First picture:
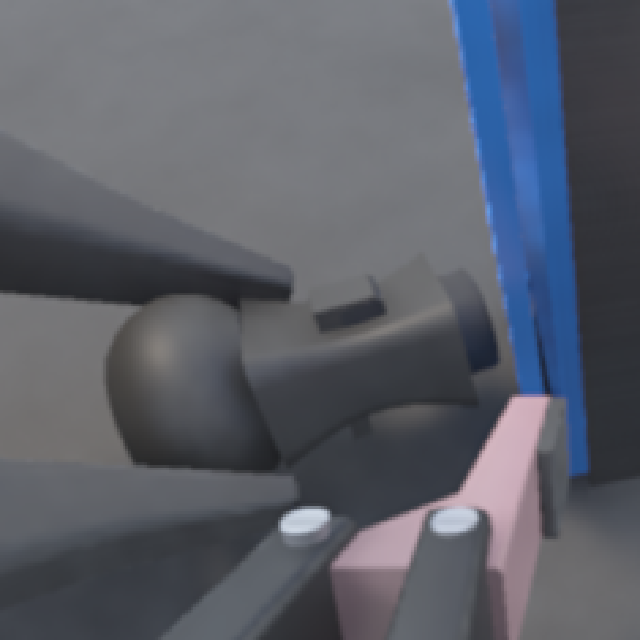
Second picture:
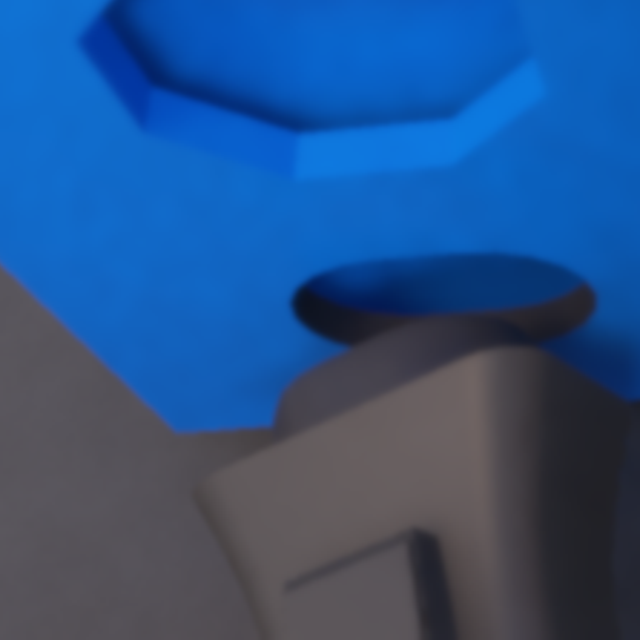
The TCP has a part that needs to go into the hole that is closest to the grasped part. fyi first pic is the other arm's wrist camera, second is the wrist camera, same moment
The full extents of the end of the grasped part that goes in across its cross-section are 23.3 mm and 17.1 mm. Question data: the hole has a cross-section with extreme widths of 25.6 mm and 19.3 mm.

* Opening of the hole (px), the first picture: x=506, y=315
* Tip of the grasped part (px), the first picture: x=482, y=316
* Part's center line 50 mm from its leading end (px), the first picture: x=208, y=397
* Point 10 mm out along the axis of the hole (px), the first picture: x=453, y=324
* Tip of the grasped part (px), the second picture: x=406, y=378
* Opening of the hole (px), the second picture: x=443, y=306
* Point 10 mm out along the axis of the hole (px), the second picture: x=440, y=426
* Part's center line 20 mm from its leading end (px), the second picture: x=443, y=627
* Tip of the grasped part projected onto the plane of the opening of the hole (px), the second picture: x=408, y=325
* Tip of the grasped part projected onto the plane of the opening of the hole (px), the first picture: x=506, y=312
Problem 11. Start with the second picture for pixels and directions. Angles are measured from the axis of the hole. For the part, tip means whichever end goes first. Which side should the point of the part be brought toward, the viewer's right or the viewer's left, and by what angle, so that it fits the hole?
The viewer's right, 11°
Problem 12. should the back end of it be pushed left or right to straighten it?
left
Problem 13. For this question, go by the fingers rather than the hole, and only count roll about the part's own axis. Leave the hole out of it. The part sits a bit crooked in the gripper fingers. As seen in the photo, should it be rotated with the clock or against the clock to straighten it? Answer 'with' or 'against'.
with
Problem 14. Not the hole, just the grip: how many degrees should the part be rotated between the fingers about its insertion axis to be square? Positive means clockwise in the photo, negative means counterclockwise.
30°
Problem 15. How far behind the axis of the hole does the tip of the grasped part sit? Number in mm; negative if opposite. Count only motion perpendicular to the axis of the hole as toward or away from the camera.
4.0
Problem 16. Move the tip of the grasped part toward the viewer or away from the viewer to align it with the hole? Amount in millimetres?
Toward, 4.0 mm
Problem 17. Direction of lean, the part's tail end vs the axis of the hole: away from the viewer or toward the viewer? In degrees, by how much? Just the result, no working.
Toward, 4°
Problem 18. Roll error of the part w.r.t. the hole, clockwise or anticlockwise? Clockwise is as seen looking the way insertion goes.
Anticlockwise
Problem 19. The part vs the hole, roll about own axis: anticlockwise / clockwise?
Anticlockwise
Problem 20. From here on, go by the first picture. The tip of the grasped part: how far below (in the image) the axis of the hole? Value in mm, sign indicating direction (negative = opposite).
-0.5
